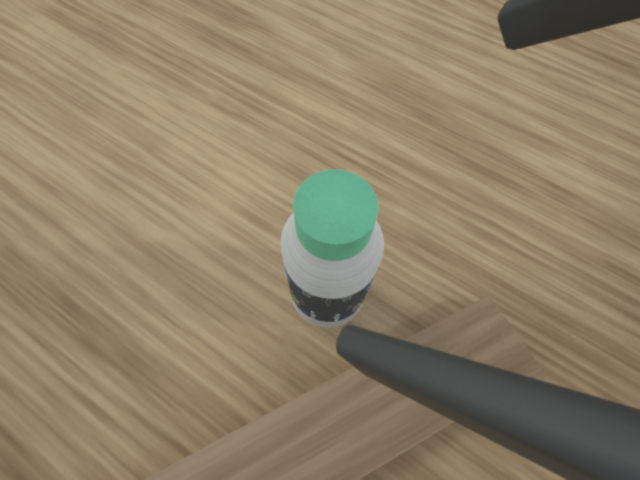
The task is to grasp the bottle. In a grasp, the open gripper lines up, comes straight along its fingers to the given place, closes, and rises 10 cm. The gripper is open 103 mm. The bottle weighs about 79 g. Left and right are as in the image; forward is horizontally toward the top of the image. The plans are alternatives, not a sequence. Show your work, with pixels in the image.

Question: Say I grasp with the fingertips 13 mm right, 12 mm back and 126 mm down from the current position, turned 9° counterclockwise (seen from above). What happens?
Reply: Open fingertips: (375, 410) and (419, 233)
Their height above the table: 0 mm
Way in: a finger hits the bar at (432, 434).
Answer: A finger hits the bar on the way in.

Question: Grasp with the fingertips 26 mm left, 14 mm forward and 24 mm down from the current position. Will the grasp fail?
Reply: Open fingertips: (256, 301) and (398, 67)
Their height above the table: 102 mm
Way in: clear.
The fingers overlap it by 2 mm from their tips.
They meet a corner or a slope.
That's too steep for friction to hold.
Answer: Yes.

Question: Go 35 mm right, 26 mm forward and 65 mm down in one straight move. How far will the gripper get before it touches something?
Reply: Path of the gripper's tip: (444, 155) to (469, 198)
Height above the table: 126 mm to 61 mm
Nothing is in the way.
Answer: All the way
